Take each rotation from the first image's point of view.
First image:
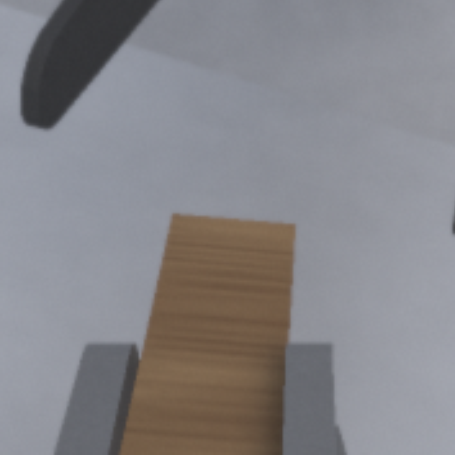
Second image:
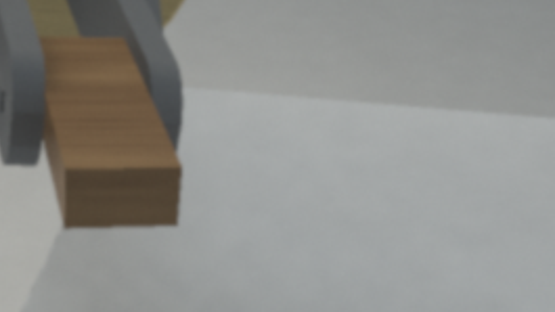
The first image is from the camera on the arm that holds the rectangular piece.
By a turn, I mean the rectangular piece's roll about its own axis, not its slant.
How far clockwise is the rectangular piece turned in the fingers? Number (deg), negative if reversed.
5
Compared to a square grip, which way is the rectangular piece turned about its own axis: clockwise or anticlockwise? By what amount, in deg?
5° clockwise
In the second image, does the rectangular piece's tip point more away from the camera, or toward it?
toward
